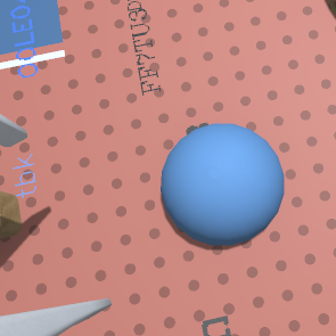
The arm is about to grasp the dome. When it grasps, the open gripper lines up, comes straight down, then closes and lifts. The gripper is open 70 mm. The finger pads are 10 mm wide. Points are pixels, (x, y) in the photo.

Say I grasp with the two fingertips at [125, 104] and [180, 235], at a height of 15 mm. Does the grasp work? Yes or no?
No
